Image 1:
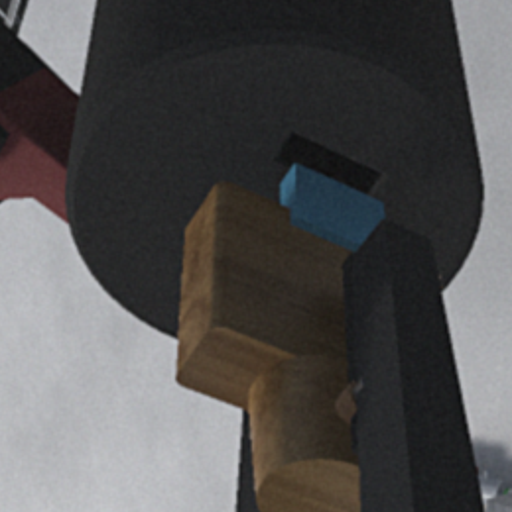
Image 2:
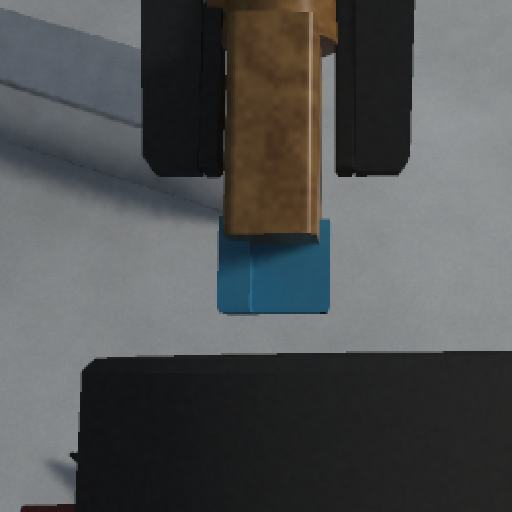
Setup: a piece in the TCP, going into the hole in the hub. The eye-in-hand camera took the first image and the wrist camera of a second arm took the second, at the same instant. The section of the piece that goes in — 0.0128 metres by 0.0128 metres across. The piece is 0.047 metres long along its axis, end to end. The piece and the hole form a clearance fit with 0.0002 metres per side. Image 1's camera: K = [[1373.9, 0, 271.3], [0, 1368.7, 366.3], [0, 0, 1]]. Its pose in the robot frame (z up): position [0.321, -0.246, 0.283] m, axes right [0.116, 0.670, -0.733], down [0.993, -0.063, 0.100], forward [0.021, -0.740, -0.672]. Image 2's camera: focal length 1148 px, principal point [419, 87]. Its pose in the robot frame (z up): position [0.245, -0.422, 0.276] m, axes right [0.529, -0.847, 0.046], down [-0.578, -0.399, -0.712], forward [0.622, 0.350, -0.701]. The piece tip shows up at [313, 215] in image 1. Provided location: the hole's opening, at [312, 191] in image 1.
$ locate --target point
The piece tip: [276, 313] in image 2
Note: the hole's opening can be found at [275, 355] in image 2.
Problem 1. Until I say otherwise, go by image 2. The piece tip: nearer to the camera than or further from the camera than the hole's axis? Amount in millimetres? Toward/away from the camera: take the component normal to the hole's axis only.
0.0 mm

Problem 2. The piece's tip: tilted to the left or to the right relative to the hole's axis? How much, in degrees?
0.0 degrees
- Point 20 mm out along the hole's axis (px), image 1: [316, 295]
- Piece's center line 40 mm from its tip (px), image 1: [321, 452]
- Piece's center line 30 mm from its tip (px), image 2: [279, 68]
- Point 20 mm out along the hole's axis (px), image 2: [278, 186]
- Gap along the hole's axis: 4.9 mm
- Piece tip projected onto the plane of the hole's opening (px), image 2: [275, 355]
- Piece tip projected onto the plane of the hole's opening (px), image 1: [312, 191]
